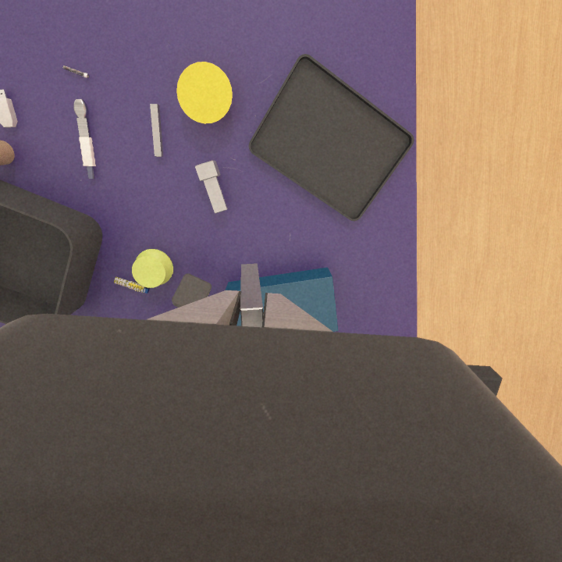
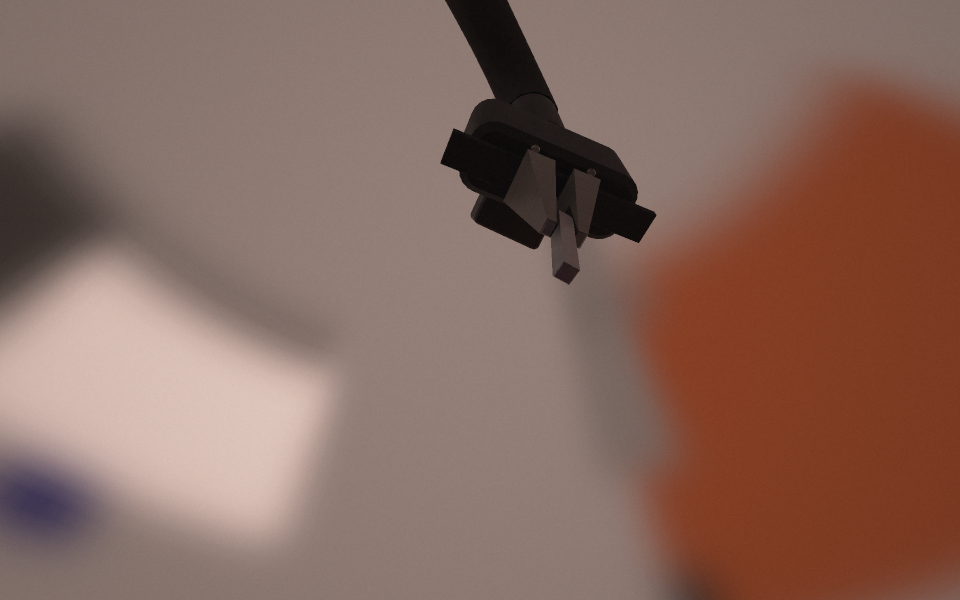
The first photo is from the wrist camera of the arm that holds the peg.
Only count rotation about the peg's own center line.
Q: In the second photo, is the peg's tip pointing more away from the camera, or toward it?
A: toward
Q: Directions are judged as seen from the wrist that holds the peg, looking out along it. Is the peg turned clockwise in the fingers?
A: no
